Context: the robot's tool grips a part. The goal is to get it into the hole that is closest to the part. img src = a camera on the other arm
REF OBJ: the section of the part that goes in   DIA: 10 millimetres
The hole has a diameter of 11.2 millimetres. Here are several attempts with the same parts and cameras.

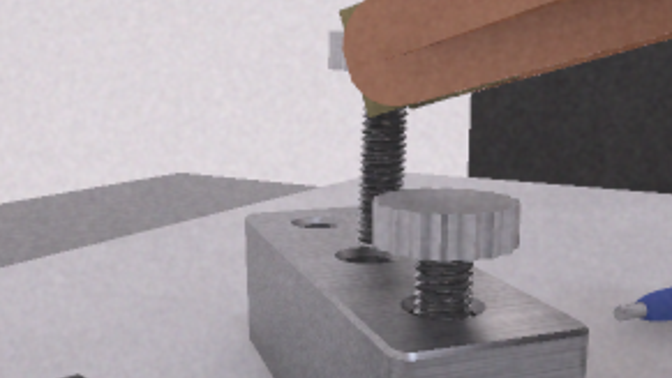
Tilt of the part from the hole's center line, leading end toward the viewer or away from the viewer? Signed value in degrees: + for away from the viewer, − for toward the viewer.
1
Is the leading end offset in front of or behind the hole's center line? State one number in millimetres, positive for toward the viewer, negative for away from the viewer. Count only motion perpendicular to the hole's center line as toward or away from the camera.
-2
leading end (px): (378, 243)
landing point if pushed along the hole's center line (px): (378, 253)
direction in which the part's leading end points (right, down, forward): [-0.04, 0.96, 0.26]

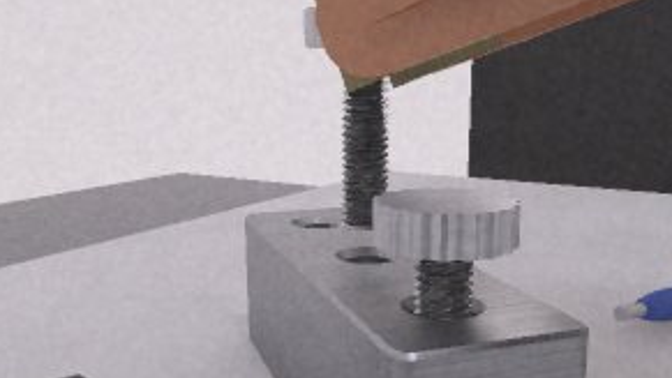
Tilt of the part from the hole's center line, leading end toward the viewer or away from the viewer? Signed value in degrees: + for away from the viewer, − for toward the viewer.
0
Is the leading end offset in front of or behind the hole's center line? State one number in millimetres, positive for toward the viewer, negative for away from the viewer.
2
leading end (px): (365, 226)
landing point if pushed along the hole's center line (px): (365, 257)
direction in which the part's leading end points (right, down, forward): [0.00, 0.97, 0.24]

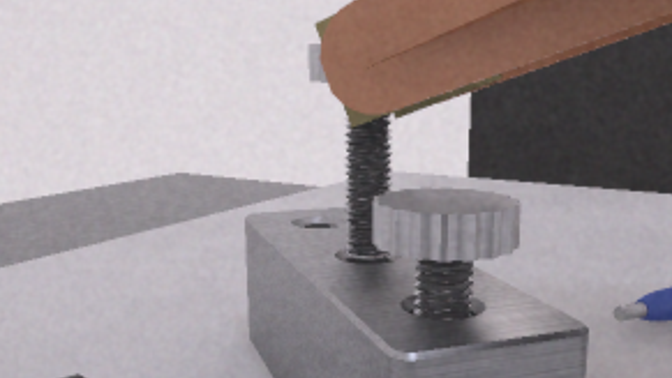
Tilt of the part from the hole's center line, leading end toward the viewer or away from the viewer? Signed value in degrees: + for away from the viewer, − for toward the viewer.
0
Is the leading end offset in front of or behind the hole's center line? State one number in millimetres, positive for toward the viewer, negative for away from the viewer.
0
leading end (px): (368, 254)
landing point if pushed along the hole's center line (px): (368, 255)
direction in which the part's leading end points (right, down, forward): [0.00, 0.97, 0.24]

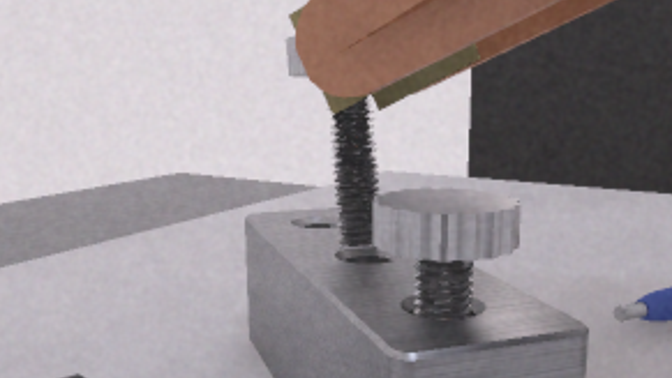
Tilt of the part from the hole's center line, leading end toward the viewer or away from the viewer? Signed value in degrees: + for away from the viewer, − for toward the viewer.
-3
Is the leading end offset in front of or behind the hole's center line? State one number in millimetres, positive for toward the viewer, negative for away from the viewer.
1
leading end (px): (361, 245)
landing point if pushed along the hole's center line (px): (361, 255)
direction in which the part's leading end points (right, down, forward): [0.08, 0.98, 0.18]

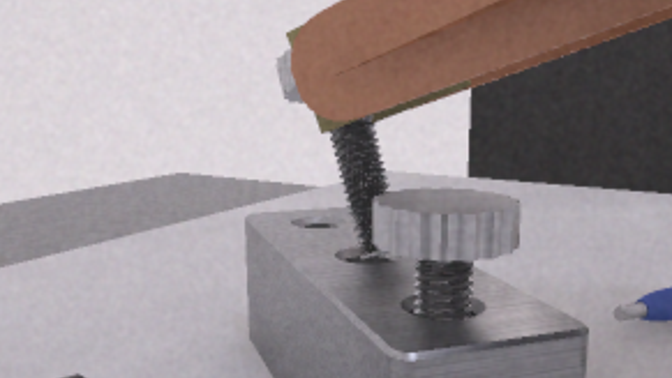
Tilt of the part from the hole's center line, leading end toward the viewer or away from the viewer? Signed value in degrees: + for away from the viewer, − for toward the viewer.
-15
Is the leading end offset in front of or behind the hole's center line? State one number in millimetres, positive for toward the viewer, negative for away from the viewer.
6
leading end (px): (383, 254)
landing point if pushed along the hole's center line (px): (383, 262)
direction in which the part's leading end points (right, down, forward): [0.24, 0.97, -0.03]

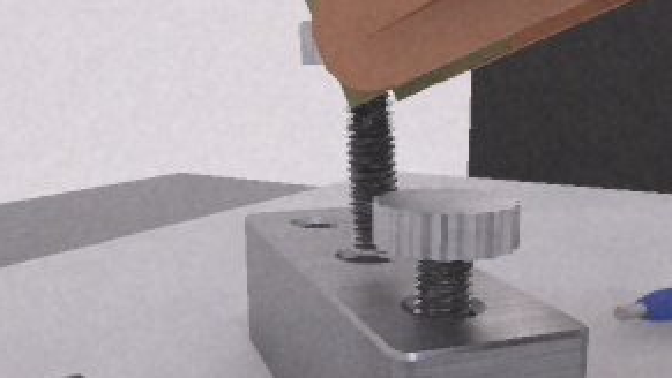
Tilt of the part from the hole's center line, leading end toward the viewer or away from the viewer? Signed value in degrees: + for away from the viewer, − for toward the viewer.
-1
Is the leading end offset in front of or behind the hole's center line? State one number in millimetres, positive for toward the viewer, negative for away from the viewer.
12
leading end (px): (376, 248)
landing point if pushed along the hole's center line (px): (376, 270)
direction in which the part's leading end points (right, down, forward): [0.06, 0.97, 0.21]

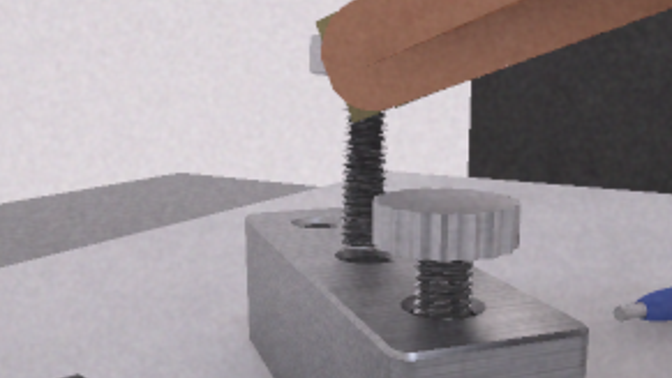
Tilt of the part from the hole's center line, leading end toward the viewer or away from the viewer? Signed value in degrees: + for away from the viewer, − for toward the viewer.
-4
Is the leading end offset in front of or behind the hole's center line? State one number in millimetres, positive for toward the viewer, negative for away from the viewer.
-1
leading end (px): (362, 246)
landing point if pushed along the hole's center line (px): (362, 253)
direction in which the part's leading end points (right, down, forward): [-0.03, 0.98, 0.17]

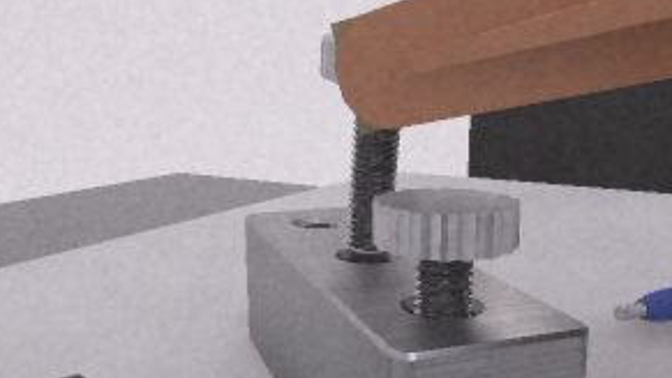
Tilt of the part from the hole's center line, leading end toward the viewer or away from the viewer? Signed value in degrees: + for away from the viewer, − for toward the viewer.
10
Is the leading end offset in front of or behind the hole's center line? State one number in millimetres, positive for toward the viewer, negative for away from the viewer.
-2
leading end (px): (367, 245)
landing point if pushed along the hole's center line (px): (367, 252)
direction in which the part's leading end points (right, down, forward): [-0.07, 0.91, 0.40]
